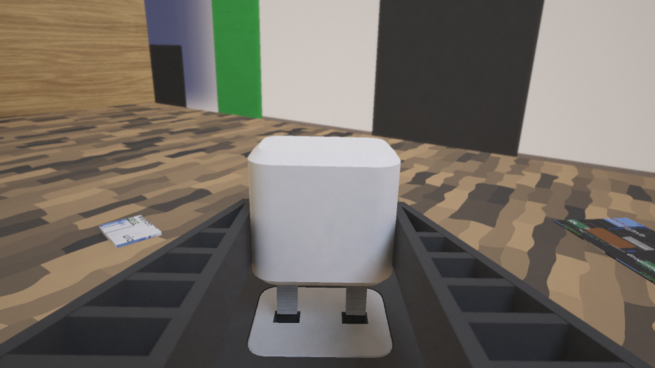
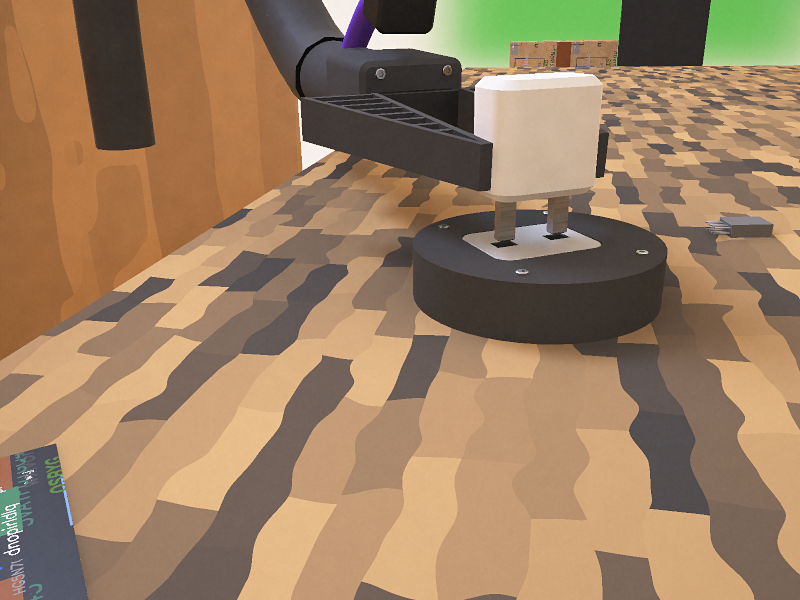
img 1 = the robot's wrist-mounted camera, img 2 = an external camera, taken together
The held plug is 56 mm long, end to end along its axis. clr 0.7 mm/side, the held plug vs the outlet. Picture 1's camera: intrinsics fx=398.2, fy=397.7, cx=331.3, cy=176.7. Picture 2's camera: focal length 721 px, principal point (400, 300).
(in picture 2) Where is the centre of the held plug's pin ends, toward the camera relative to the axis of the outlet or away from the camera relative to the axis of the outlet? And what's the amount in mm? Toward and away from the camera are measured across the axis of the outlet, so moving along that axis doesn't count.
Toward, 0.4 mm
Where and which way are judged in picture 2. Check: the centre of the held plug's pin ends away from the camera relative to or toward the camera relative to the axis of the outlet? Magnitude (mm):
Toward, 0.4 mm
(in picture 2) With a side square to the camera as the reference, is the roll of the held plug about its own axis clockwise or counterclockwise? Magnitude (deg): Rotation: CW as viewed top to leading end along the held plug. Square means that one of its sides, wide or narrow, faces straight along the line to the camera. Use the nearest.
Counterclockwise, 32.3°
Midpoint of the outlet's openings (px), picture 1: (320, 317)
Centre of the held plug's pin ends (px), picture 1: (321, 311)
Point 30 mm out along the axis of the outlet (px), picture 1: (322, 233)
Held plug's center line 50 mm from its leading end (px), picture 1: (324, 164)
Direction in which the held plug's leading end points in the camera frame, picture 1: [-0.02, 0.95, 0.31]
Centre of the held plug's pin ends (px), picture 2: (530, 236)
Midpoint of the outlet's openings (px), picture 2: (530, 240)
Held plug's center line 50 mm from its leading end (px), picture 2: (538, 94)
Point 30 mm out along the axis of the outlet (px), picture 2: (534, 158)
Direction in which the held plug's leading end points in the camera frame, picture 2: [0.02, 0.93, 0.37]
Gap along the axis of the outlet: 1.8 mm
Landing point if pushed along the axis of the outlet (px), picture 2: (530, 240)
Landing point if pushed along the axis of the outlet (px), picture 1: (321, 316)
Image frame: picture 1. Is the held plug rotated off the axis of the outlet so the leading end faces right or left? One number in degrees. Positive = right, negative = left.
0.1
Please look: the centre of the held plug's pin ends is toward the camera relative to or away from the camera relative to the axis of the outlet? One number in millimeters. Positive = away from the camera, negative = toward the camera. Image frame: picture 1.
0.4
